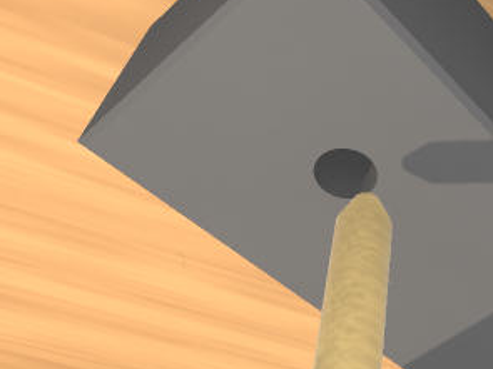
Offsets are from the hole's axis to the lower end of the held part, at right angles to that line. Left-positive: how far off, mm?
-3.6 mm

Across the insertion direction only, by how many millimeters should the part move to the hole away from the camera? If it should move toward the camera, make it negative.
+2.4 mm

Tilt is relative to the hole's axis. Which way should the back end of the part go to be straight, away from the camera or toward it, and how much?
Toward the camera, 2 degrees.

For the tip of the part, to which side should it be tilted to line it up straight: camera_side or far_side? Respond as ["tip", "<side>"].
["tip", "far_side"]

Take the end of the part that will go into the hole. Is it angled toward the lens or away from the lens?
Toward the lens
